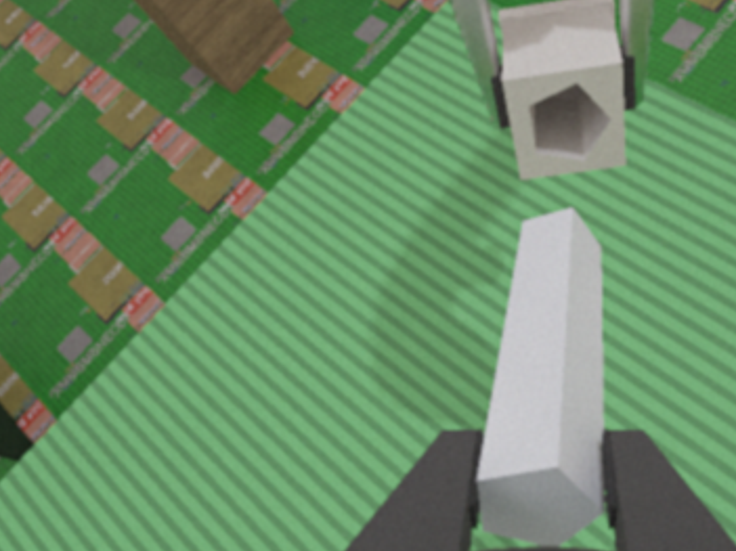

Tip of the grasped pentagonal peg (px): [558, 245]
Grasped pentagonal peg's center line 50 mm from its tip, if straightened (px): [566, 368]
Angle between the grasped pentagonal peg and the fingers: 4.2°

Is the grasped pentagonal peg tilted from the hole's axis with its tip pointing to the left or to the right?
Right

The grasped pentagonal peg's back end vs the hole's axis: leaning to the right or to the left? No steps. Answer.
Left

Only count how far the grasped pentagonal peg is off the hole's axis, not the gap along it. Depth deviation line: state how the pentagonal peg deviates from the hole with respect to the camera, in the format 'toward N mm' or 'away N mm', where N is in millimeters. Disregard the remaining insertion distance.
away 7.9 mm

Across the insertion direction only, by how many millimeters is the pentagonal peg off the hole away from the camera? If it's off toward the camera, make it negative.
+7.9 mm

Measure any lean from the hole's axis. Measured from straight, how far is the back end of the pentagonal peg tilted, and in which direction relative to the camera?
11.3°, toward the camera

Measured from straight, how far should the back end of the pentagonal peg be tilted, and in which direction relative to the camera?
11.3°, away from the camera
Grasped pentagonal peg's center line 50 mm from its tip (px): [549, 342]
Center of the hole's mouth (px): [567, 125]

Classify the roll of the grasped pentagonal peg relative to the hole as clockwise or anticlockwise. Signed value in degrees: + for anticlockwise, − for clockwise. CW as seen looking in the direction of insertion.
-7.4
